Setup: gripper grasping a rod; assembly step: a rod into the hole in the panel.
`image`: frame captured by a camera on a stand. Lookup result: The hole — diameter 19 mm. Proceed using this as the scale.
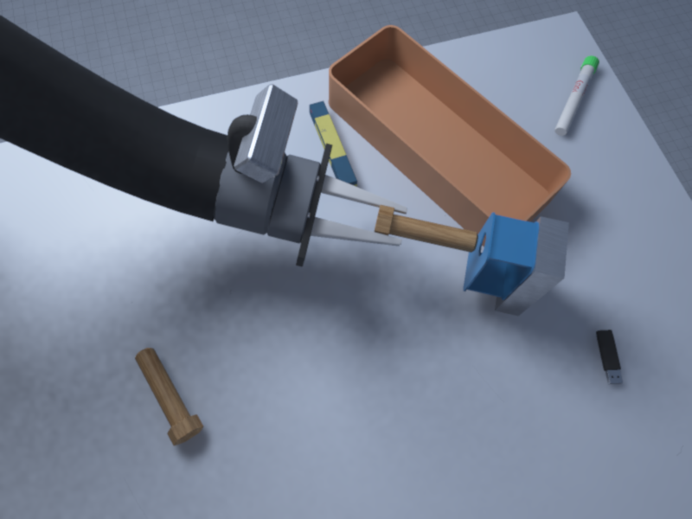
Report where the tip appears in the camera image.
[475, 242]
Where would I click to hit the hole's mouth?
[482, 244]
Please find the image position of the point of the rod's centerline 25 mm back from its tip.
[446, 236]
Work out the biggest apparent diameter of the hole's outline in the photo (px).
23
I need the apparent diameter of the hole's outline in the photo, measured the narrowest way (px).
4
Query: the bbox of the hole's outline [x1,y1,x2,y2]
[479, 233, 485, 255]
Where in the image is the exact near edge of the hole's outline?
[484, 244]
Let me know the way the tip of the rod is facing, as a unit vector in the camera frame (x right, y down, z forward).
[0.97, 0.22, -0.05]
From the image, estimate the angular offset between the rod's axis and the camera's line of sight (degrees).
80
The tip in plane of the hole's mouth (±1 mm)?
no
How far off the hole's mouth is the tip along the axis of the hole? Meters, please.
0.0055 m
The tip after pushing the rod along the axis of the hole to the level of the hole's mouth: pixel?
[482, 244]
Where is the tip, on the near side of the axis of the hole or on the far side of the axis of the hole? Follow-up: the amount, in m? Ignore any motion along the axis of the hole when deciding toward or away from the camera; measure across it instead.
Can't tell exactly from this view: somewhere between 0.0170 m to the near side and 0.0020 m to the far side. I'd look again from closer, or from another side.
